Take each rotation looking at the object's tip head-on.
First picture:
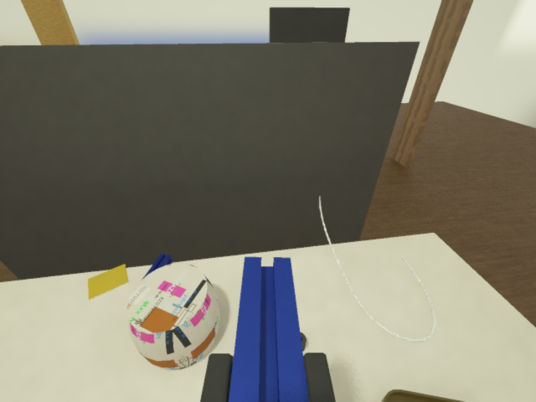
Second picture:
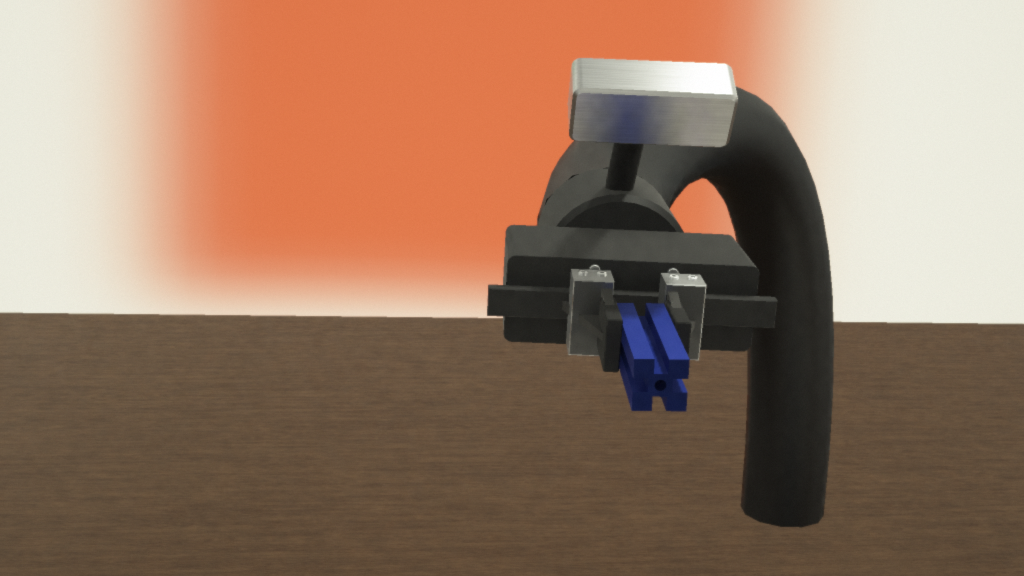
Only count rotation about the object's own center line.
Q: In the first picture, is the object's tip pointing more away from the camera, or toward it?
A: away
